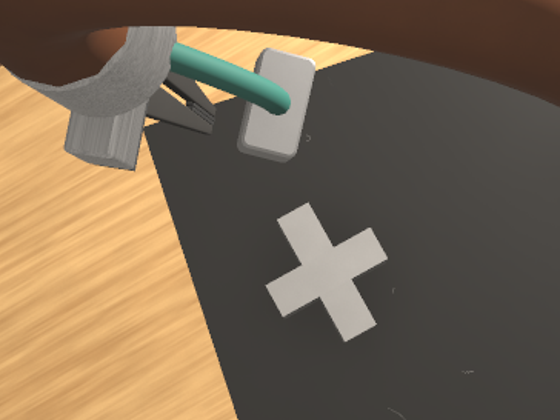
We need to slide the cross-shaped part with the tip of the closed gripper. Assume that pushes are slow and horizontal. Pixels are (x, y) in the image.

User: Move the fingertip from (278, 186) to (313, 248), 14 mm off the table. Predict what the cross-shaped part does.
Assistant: It slides along with almost no turn.
